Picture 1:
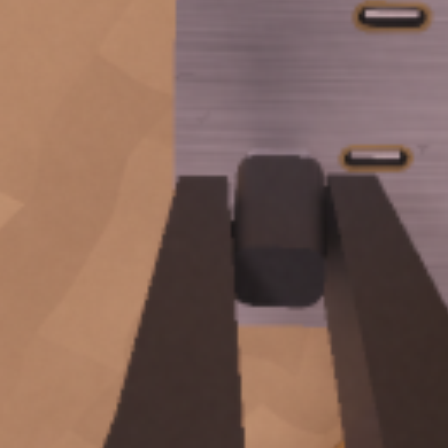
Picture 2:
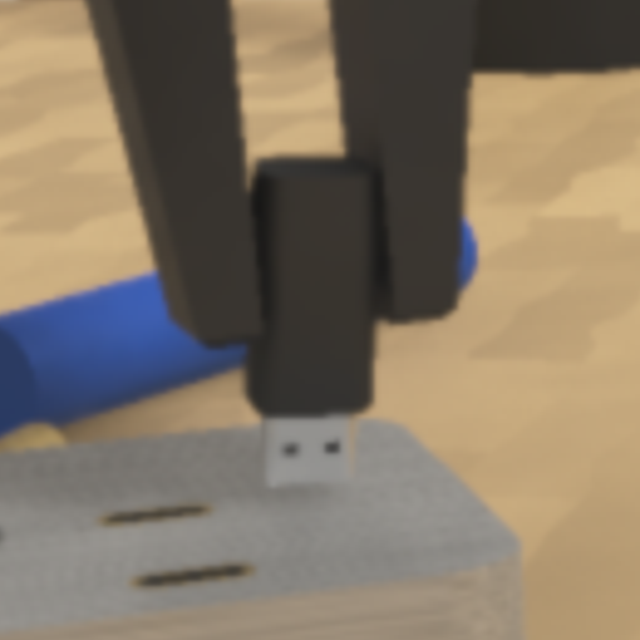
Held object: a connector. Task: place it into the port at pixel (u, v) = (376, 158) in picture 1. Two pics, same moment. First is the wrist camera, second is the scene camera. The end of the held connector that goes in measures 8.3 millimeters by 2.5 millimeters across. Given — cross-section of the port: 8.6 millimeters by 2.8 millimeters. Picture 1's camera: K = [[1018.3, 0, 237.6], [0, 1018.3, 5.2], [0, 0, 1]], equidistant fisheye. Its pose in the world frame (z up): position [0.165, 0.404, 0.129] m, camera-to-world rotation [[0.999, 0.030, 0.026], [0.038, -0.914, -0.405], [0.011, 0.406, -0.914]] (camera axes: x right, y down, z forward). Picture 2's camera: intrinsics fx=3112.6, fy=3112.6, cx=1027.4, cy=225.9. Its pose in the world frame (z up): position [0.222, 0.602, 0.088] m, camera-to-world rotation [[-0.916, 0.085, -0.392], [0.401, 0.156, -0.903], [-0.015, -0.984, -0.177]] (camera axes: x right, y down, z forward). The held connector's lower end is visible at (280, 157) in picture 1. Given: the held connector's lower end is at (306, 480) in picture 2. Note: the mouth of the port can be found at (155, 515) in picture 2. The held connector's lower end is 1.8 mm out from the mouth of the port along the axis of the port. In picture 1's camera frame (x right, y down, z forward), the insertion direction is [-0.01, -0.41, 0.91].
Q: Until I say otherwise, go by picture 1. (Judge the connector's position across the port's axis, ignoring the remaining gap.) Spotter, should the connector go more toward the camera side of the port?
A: No
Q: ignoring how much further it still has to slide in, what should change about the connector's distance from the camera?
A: make it farther
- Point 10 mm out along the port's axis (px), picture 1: (386, 201)
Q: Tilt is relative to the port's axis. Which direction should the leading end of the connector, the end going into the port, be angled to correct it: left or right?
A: left
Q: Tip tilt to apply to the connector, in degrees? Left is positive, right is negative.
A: +2°
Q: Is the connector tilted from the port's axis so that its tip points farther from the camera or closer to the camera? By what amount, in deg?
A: 7° farther
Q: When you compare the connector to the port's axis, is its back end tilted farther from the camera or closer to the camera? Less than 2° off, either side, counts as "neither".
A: Closer
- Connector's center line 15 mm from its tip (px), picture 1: (279, 214)
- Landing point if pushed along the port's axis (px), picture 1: (279, 149)
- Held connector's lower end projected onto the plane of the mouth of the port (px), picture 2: (307, 500)
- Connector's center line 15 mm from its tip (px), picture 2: (311, 316)
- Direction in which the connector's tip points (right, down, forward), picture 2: [-0.08, 0.97, 0.24]
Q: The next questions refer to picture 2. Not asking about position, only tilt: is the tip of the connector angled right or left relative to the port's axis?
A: Left
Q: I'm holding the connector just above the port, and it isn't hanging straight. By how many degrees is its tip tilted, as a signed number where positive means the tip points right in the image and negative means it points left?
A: -4°
